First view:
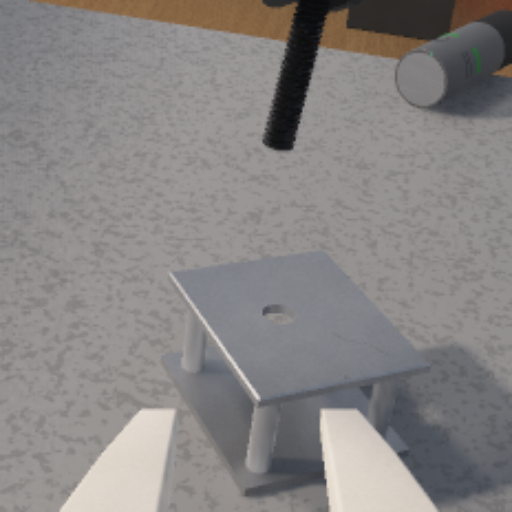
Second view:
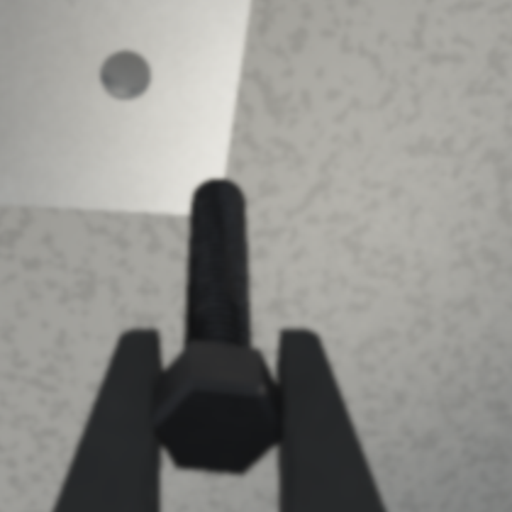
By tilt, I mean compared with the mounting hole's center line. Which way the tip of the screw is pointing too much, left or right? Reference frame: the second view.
It points too much to the right.

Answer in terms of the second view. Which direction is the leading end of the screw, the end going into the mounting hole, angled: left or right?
right

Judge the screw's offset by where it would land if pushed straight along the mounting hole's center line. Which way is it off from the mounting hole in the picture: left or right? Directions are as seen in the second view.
Right

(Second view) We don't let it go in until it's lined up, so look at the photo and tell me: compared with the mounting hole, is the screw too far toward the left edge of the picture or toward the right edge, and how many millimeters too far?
Toward the right edge, 6.8 mm

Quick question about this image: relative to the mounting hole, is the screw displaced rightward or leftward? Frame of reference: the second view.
It's displaced rightward.
